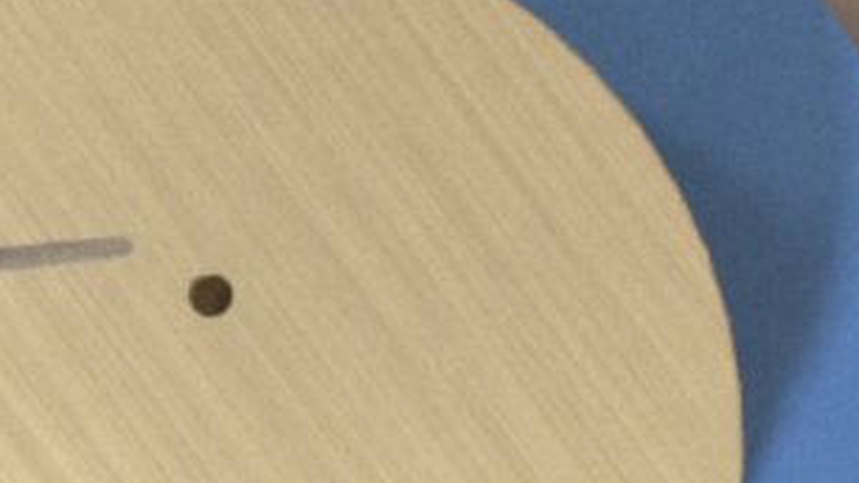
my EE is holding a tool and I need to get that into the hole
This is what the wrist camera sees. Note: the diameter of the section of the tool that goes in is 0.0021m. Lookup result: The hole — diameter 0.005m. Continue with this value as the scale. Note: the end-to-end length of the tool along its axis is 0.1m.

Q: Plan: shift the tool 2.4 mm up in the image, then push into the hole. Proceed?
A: No. That move goes the wrong way. Tilt the tool's tail end 6° right and 7° up in the image, pivoting on its leading end. Move the tool 2.4 mm down in the image. Then slide it straight in.
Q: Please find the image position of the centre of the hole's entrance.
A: [210, 295]
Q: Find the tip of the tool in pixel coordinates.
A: [133, 245]
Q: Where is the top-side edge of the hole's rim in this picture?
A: [210, 272]
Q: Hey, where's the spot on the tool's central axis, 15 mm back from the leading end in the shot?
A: [70, 252]
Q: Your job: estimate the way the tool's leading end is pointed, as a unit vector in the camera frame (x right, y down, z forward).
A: [0.08, -0.13, 0.99]
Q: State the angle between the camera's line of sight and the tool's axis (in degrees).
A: 20
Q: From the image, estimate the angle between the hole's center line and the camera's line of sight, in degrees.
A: 12
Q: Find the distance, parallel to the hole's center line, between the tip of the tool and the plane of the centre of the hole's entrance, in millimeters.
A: Can't tell exactly from nearly end-on: about 20 to 43 mm. A look from the side would help.
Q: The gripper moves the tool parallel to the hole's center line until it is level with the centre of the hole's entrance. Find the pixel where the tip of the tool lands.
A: [208, 273]
